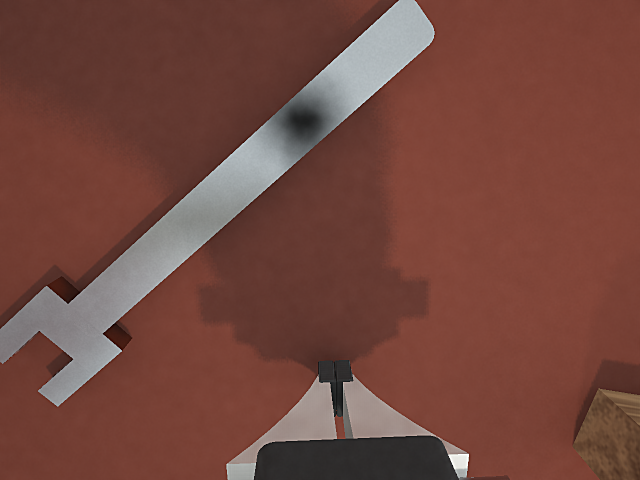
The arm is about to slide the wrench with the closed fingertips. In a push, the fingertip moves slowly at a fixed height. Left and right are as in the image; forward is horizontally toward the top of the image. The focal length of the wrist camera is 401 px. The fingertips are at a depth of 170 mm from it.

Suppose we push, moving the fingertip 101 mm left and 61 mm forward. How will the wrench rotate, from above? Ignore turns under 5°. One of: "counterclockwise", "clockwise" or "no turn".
clockwise

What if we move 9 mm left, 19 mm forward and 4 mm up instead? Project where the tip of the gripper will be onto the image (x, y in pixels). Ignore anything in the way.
(312, 342)

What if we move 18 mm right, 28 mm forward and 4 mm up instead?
(380, 320)

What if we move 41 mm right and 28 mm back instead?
(425, 430)

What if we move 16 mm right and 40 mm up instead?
(389, 450)
